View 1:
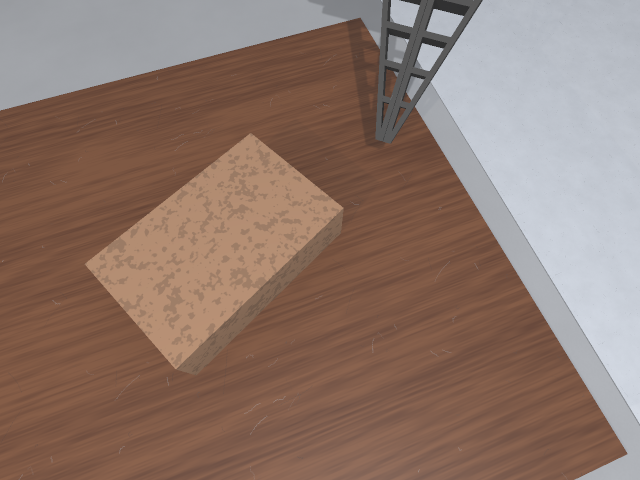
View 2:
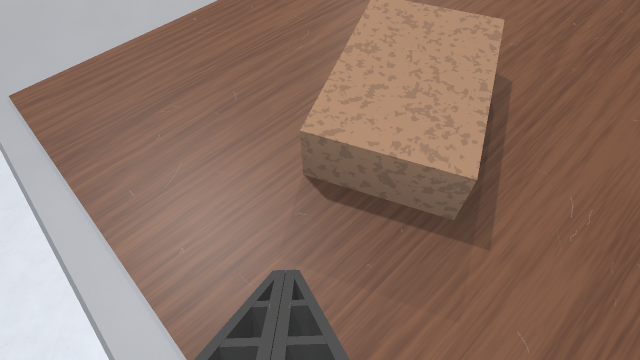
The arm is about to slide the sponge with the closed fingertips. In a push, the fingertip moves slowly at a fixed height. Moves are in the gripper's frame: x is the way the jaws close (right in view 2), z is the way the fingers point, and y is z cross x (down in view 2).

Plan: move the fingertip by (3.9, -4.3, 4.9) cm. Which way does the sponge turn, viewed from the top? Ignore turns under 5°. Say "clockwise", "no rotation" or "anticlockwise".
no rotation

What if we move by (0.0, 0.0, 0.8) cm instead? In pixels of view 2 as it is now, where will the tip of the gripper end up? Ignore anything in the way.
(288, 270)
